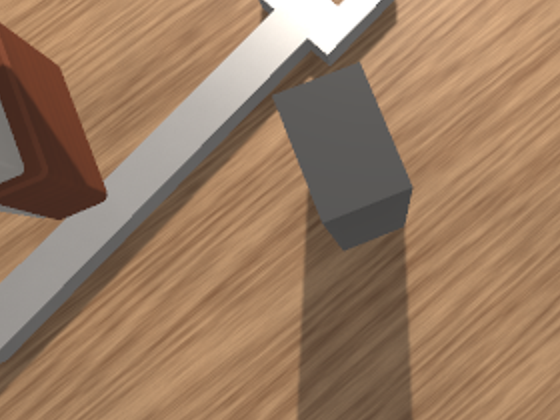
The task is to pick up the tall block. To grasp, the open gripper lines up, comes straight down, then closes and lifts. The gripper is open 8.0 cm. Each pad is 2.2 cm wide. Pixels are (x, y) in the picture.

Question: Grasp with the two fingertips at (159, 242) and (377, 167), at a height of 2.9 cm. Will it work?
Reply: No.
